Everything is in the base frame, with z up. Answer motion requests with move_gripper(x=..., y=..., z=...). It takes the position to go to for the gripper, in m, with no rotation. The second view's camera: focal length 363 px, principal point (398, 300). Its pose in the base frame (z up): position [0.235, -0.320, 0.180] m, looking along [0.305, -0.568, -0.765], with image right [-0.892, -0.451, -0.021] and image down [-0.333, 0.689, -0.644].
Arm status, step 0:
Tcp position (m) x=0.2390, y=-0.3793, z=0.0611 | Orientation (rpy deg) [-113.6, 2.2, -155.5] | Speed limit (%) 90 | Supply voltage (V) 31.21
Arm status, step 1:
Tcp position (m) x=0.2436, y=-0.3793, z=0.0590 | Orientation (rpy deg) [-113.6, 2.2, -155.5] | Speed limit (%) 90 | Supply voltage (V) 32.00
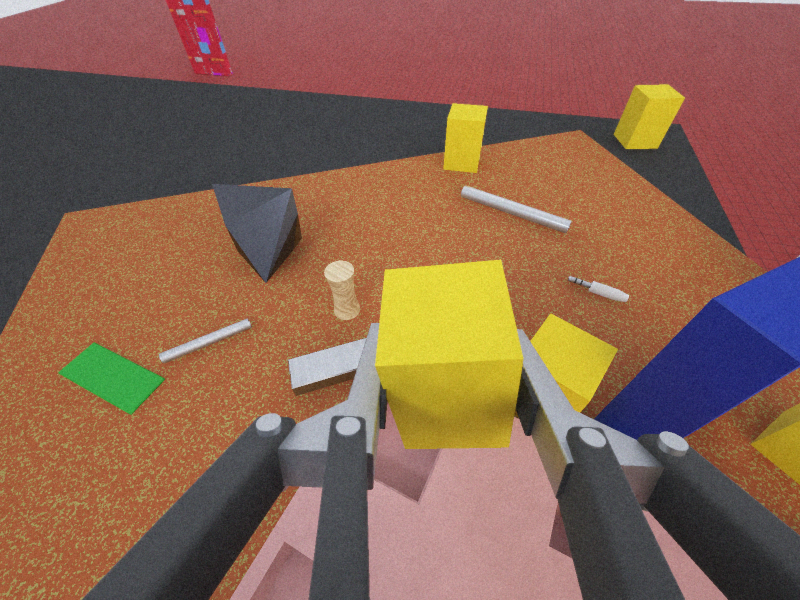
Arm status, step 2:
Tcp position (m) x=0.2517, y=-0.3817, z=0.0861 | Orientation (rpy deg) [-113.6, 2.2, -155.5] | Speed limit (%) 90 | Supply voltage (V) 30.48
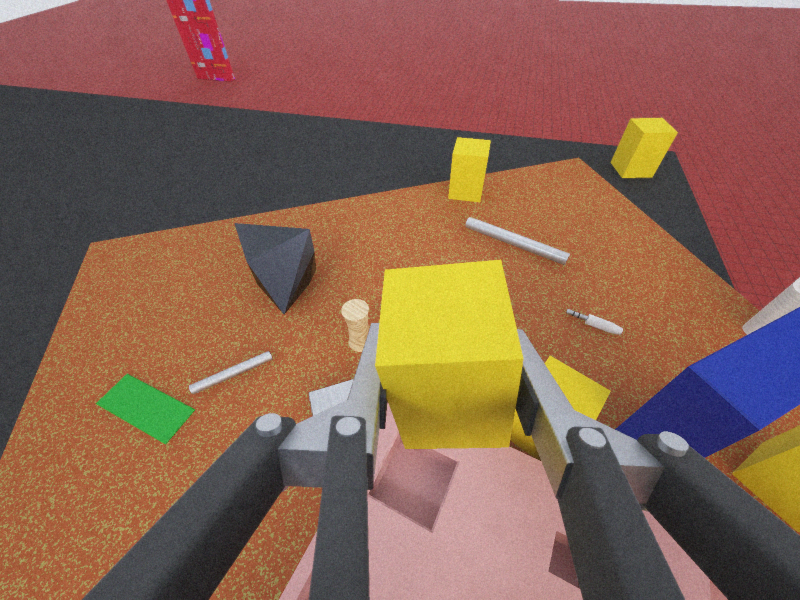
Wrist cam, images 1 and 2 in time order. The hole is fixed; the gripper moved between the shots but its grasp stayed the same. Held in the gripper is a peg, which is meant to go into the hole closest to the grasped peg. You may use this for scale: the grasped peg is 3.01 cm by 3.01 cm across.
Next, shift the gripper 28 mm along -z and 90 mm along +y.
move_gripper(x=0.2517, y=-0.2917, z=0.0581)
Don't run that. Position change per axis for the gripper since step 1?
x=0.0081, y=-0.0024, z=0.0271
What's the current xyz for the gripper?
x=0.2517, y=-0.3817, z=0.0861
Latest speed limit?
90%
